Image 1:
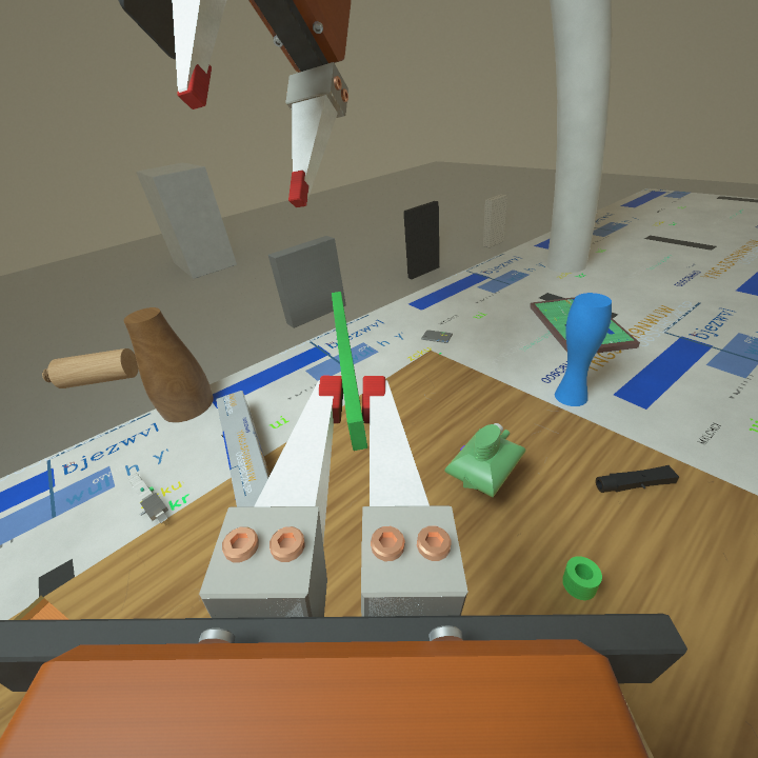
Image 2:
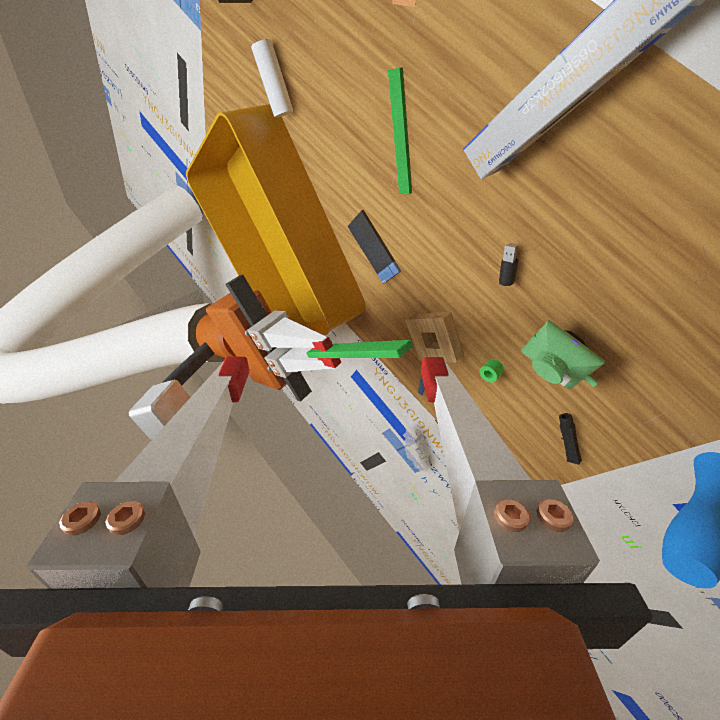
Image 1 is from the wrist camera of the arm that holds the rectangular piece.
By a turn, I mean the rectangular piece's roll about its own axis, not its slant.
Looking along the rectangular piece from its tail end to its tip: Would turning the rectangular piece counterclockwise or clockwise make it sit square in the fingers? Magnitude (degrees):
clockwise, 7°

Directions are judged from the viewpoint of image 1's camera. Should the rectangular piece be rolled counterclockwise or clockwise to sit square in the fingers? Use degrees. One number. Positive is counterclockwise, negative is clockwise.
-7

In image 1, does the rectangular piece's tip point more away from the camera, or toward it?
away
